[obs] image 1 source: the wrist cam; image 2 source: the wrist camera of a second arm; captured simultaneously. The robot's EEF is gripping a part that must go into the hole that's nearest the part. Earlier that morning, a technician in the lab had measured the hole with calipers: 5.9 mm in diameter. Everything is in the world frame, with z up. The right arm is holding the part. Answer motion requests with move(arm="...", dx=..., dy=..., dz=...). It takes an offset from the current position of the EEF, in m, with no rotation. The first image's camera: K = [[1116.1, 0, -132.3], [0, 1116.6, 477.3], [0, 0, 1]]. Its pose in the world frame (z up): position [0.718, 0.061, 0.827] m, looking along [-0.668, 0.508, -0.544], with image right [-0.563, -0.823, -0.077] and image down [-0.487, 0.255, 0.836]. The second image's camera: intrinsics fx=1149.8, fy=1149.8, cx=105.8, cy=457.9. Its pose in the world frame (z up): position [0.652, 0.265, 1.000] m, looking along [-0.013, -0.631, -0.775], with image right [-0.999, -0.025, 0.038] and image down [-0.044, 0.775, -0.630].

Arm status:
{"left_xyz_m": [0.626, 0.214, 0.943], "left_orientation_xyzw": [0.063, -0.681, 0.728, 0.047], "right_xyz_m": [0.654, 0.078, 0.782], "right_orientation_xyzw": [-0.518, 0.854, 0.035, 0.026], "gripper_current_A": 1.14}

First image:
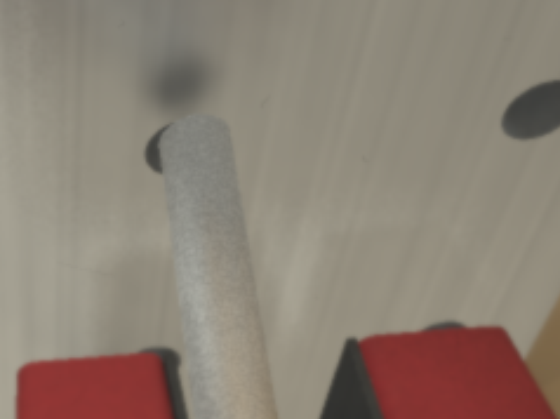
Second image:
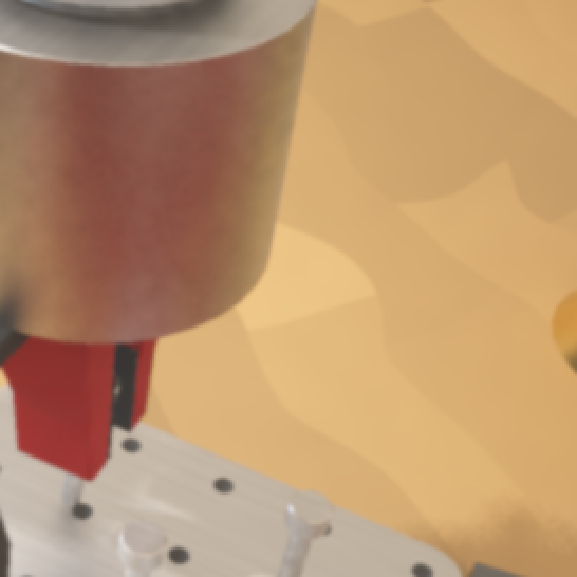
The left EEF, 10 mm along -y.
move(arm="left", dx=0.000, dy=-0.010, dz=0.000)

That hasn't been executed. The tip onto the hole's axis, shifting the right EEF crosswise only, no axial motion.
move(arm="right", dx=-0.003, dy=0.002, dz=0.000)
